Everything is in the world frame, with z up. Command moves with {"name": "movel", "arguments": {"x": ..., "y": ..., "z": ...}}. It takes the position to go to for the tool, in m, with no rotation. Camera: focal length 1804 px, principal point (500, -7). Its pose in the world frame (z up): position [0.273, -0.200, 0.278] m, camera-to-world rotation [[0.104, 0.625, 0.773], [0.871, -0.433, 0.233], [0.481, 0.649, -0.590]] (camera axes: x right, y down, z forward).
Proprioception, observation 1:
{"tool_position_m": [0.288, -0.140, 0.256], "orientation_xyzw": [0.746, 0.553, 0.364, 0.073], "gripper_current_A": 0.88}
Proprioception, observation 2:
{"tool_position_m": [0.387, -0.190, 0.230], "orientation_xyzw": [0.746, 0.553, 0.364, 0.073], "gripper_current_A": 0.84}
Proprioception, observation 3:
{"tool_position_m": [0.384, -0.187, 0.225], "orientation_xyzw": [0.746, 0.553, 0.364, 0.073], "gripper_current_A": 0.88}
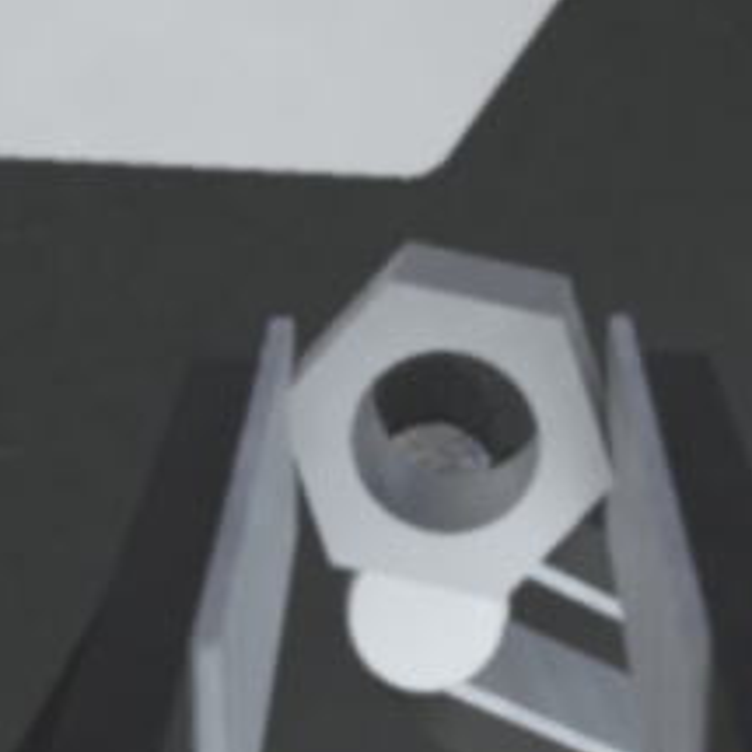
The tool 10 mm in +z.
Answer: {"name": "movel", "arguments": {"x": 0.384, "y": -0.187, "z": 0.235}}

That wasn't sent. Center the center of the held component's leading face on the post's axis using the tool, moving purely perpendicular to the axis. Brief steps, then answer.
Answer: Now at [0.384, -0.187, 0.225]
Move by [0.010, -0.010, 0.010]
x: 0.384 + 0.010 = 0.394
y: -0.187 - 0.010 = -0.197
z: 0.225 + 0.010 = 0.235
=> {"name": "movel", "arguments": {"x": 0.394, "y": -0.197, "z": 0.235}}
